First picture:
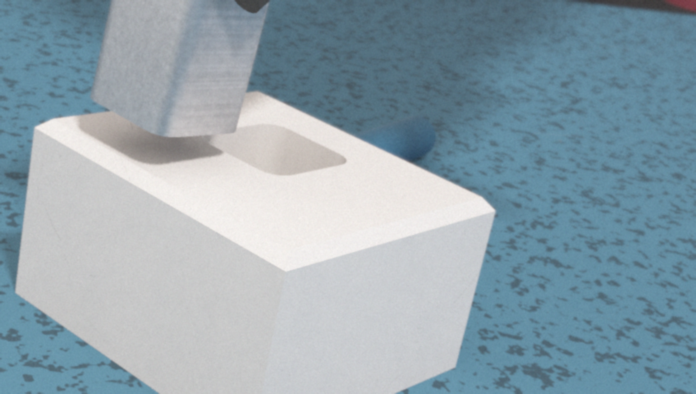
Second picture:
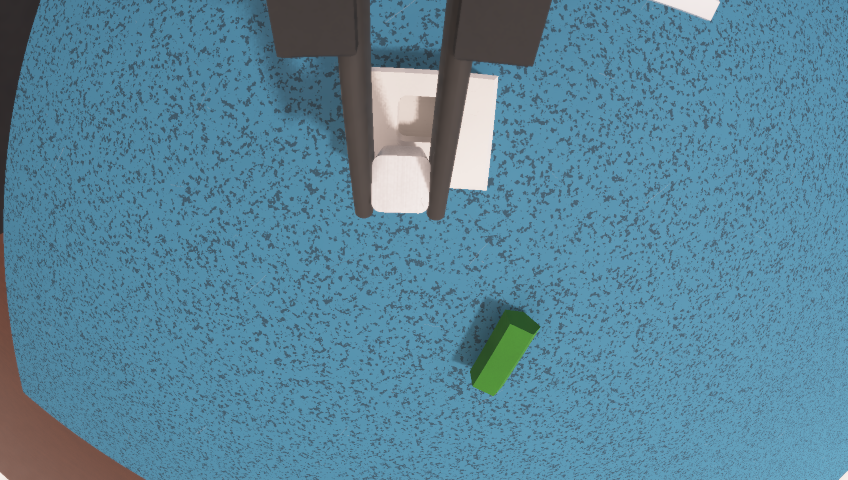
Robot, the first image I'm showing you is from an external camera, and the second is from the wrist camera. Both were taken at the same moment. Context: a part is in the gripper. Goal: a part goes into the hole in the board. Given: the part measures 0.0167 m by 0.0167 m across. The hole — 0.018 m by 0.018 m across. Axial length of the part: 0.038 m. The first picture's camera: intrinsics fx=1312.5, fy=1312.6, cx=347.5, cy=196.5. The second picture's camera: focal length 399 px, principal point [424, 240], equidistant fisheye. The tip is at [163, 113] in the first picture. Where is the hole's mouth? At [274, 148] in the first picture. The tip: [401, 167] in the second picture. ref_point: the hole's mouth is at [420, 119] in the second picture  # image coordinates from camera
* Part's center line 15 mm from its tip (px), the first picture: [187, 13]
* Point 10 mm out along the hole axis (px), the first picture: [286, 86]
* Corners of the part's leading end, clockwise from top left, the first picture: [81, 94], [166, 91], [243, 132], [160, 138]
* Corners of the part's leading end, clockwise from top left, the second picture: [380, 145], [424, 146], [422, 189], [379, 188]
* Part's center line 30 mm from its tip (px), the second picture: [400, 180]
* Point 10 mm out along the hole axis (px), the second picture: [420, 121]
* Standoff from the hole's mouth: 5.6 mm
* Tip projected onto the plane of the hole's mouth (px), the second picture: [402, 164]
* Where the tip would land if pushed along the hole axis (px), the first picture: [158, 149]
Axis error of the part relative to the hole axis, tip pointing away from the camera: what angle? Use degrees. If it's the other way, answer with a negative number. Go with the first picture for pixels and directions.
-3
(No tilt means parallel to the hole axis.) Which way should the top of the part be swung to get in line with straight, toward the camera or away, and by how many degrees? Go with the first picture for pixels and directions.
Toward the camera, 3°
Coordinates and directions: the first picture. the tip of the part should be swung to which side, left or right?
right
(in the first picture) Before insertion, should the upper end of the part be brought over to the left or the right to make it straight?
left
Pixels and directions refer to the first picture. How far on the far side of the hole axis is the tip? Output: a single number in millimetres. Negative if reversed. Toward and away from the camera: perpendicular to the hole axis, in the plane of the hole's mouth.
-9.2
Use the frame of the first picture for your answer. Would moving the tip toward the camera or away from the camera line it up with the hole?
Away
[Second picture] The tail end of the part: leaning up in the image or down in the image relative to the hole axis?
Up
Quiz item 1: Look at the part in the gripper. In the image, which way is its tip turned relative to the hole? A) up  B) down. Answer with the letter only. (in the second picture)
B
